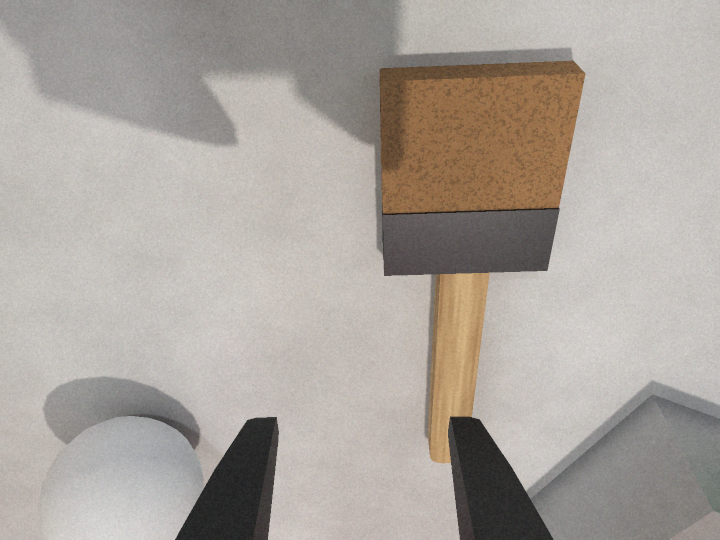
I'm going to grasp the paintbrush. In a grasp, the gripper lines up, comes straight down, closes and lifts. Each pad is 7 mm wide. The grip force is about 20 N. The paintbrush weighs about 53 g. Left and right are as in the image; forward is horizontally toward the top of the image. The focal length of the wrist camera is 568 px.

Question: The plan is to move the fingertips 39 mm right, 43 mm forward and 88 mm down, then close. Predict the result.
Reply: A finger hits the paintbrush on the way in.

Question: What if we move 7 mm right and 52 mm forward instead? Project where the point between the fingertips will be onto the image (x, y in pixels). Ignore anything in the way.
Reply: [407, 232]

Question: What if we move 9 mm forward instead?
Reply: [363, 399]

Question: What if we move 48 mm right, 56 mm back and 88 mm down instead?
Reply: [479, 335]
